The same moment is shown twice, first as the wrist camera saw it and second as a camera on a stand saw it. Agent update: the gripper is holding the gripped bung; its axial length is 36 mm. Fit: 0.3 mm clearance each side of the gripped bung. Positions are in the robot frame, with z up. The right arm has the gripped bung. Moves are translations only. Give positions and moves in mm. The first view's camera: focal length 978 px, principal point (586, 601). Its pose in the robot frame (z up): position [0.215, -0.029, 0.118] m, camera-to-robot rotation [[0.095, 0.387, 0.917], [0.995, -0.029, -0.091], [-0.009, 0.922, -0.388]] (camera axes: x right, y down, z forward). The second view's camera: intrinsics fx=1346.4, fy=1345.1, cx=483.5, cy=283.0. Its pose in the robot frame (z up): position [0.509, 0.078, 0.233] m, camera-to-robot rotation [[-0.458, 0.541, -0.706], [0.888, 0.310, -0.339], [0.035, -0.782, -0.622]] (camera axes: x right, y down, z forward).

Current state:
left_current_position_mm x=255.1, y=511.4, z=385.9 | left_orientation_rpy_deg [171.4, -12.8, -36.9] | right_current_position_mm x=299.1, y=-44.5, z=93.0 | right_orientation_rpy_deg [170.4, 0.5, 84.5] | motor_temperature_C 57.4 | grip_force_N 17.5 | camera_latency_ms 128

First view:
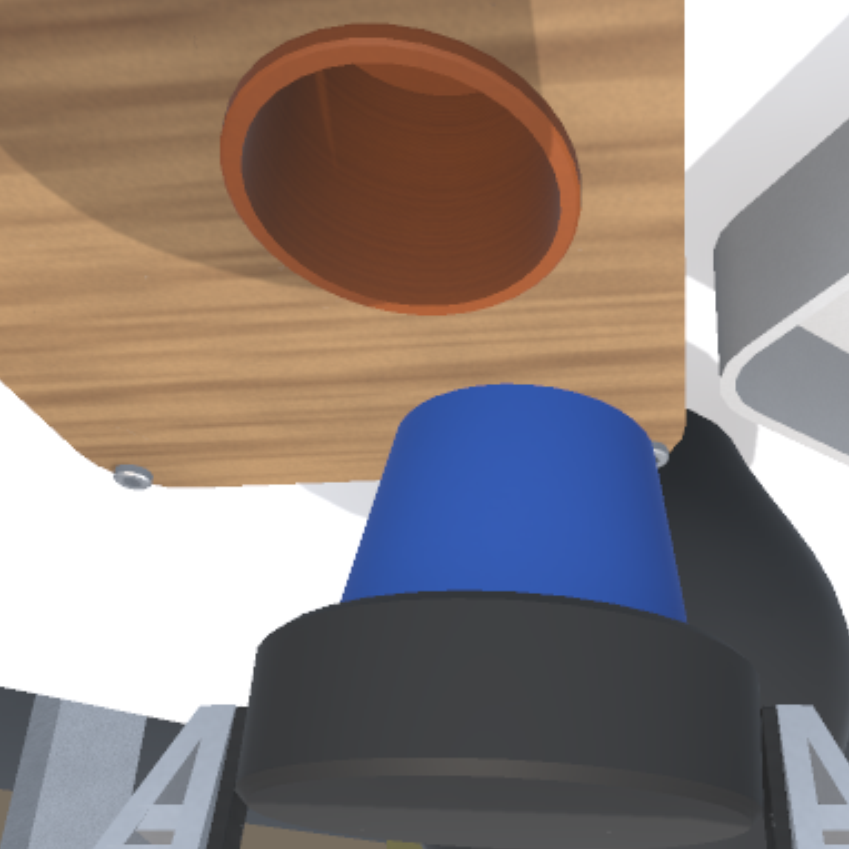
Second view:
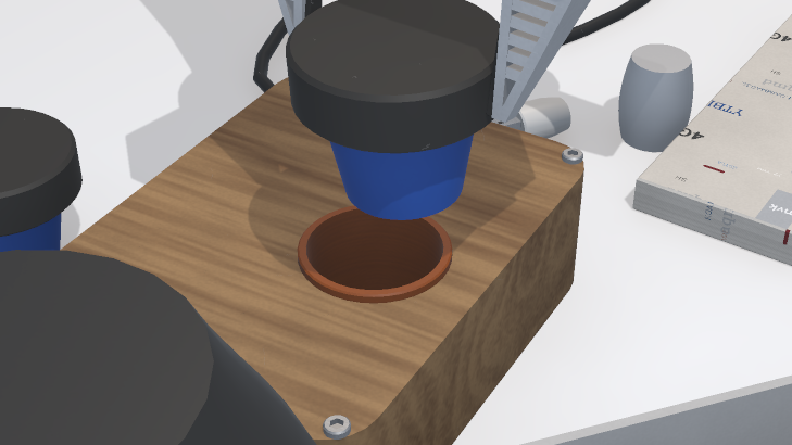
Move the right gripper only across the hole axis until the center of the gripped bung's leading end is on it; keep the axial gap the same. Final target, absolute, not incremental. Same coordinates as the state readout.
x=291.5, y=-56.9, z=93.0
